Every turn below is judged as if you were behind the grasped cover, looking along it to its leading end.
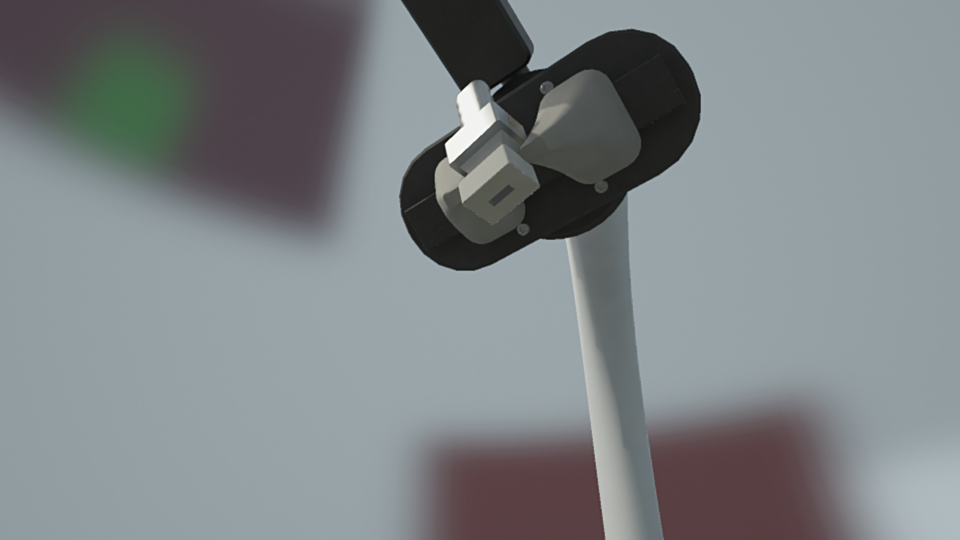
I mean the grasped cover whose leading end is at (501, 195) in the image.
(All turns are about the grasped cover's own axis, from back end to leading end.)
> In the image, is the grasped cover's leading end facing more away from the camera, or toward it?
toward
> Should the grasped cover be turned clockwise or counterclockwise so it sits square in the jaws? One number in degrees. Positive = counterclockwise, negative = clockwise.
9
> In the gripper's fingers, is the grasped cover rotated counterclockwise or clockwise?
clockwise
